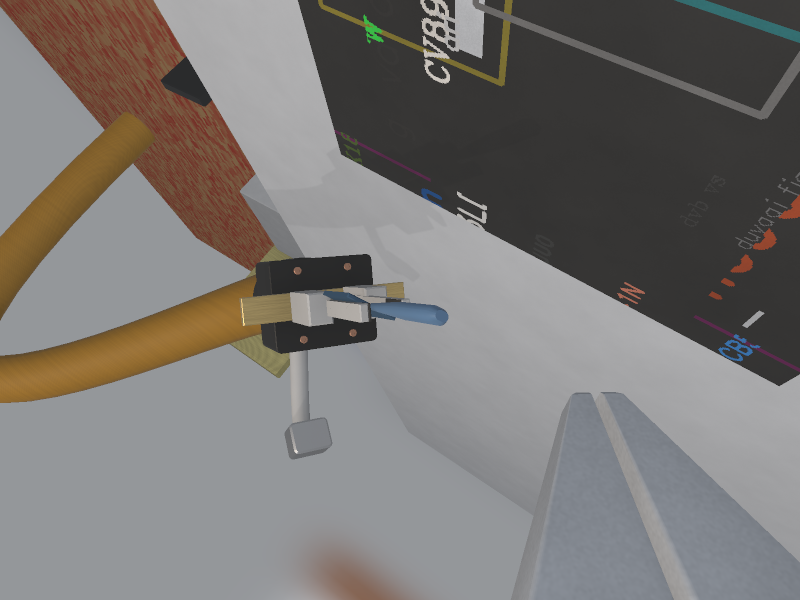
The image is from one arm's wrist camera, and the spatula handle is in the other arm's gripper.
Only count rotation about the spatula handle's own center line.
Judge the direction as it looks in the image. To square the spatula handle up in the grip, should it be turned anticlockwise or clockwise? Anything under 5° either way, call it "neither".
anticlockwise

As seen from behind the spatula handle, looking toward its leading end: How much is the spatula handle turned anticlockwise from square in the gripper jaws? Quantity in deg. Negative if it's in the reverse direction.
30

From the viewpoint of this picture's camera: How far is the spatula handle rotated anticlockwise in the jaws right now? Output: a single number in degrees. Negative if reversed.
-30

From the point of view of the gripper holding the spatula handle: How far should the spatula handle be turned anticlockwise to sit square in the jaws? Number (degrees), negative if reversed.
-30
